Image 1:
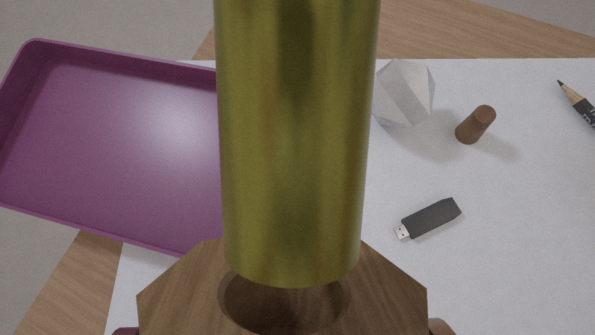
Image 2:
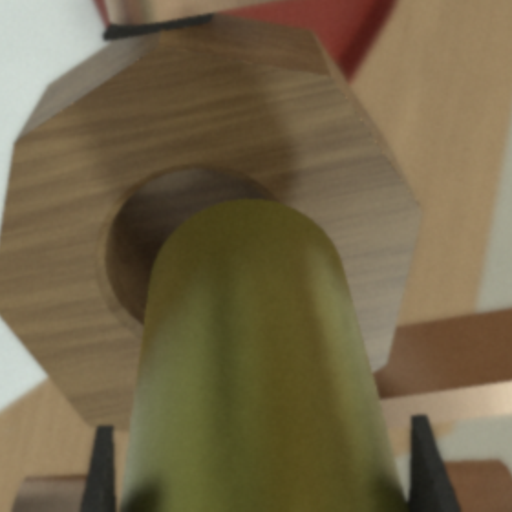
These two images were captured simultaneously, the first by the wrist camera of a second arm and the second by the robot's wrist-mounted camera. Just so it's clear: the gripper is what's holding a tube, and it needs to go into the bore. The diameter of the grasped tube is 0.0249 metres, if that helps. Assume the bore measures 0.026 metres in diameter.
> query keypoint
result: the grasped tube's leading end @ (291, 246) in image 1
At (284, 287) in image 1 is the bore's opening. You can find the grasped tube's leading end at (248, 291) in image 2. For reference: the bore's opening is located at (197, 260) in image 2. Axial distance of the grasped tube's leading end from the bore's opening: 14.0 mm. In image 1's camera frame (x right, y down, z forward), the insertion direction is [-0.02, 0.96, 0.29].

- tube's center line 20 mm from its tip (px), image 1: (293, 141)
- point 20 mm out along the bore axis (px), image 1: (285, 202)
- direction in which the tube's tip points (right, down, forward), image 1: [-0.02, 0.96, 0.29]
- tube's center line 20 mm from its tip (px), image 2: (253, 378)
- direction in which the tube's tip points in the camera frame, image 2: [-0.06, -0.20, 0.98]
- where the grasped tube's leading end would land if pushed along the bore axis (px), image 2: (245, 244)
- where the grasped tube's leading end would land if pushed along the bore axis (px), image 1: (290, 309)
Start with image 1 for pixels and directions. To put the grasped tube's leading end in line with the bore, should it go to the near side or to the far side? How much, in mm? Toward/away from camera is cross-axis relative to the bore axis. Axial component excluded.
7 mm to the far side
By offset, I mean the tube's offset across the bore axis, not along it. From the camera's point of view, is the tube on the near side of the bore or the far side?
The near side.
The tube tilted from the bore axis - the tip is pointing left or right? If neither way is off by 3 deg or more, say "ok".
ok
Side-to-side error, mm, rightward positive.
1 mm
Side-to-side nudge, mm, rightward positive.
-1 mm
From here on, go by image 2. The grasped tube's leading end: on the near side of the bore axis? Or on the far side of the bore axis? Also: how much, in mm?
2 mm to the near side
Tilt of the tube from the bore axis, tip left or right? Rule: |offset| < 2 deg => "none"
none
